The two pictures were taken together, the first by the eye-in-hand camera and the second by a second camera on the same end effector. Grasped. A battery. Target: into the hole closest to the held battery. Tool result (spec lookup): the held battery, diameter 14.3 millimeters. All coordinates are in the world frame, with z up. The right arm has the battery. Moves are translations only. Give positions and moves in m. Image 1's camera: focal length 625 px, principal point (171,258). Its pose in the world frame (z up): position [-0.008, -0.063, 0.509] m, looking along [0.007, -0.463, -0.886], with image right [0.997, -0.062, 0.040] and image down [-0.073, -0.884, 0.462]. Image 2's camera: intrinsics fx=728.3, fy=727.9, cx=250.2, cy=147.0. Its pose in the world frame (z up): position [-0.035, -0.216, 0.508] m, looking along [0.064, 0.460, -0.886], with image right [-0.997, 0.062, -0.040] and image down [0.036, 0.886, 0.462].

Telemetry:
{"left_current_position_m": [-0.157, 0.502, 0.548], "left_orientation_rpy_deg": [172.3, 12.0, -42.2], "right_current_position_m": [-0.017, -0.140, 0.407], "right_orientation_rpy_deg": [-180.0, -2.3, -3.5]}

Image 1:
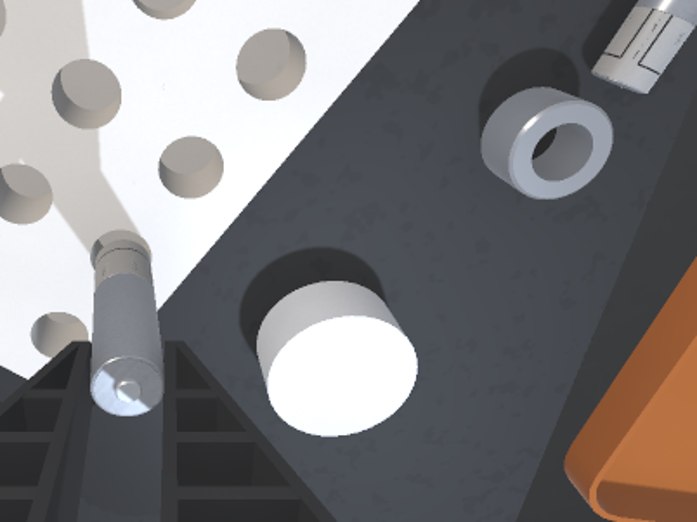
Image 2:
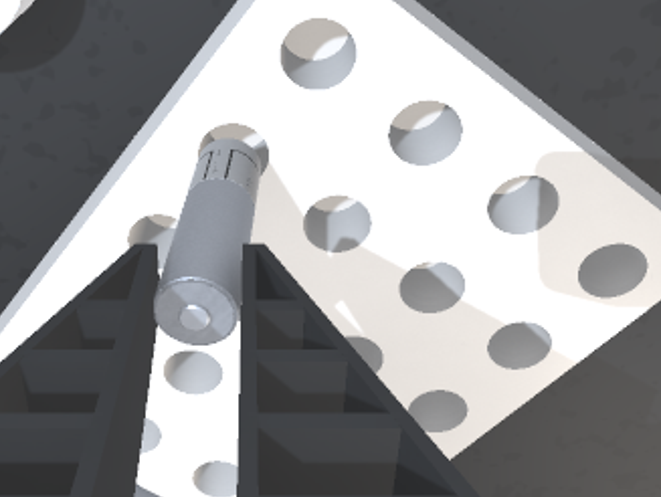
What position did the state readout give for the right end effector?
[-0.017, -0.140, 0.407]

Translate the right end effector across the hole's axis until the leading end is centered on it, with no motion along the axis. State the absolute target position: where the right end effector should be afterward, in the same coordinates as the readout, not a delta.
[-0.018, -0.140, 0.407]
